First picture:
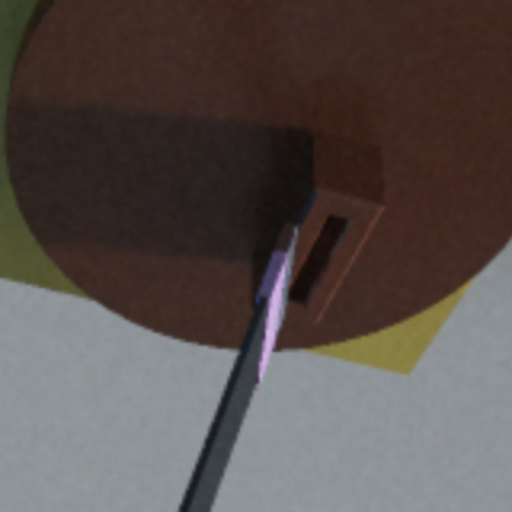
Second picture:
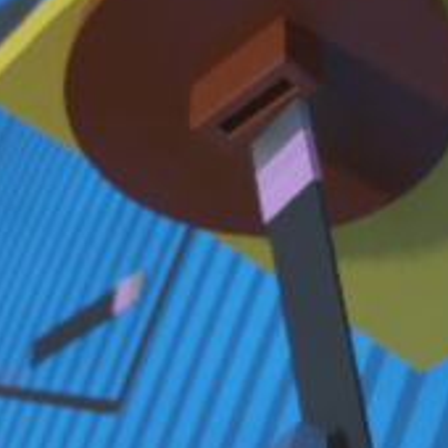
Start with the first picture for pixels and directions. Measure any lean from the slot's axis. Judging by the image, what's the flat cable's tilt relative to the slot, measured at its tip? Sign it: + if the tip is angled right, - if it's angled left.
12.8°
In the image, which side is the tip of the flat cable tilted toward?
Right
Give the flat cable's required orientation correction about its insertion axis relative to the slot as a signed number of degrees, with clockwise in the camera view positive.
15.1°
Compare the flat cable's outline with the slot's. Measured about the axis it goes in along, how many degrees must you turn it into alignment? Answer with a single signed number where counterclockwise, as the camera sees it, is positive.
-15.1 degrees
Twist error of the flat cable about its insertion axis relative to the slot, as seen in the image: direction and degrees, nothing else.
counterclockwise 15.1°
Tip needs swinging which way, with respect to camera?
Toward the camera.
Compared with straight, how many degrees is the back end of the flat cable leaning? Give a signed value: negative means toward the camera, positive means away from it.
-9.4°
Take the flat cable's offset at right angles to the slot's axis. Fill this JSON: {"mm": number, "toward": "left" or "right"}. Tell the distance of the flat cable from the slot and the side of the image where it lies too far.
{"mm": 3, "toward": "left"}
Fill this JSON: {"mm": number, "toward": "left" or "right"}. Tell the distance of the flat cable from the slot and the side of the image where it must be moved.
{"mm": 3, "toward": "right"}
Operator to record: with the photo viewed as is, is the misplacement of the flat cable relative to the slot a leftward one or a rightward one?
Leftward
